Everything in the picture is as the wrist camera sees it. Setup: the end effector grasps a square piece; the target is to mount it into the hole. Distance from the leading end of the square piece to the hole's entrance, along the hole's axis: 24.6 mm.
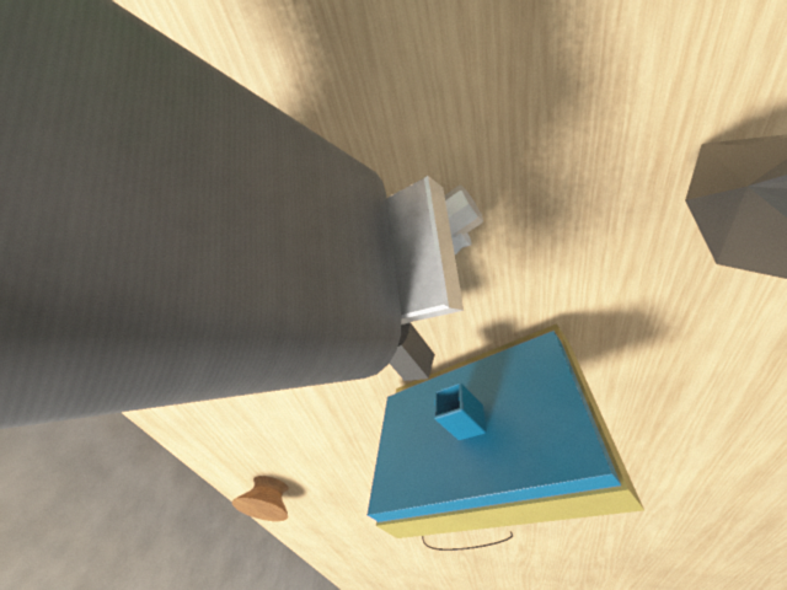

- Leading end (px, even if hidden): (420, 368)

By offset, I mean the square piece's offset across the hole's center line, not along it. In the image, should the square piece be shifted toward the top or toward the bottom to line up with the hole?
Toward the bottom

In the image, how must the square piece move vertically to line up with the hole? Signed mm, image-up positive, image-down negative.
-1.8 mm
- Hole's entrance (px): (447, 399)

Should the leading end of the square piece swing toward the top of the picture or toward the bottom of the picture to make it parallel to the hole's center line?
Up

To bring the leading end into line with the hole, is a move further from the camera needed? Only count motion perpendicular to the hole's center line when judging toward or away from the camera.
Yes
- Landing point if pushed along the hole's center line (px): (452, 398)
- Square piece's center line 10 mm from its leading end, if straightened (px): (406, 354)
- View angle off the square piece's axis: 50°
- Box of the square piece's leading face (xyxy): [406, 356, 434, 380]
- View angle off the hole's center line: 47°

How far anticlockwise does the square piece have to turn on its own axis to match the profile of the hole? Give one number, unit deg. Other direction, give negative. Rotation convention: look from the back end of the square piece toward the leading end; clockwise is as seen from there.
13

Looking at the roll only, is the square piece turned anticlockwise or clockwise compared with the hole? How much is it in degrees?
13° clockwise
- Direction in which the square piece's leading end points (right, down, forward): [0.54, 0.71, 0.45]
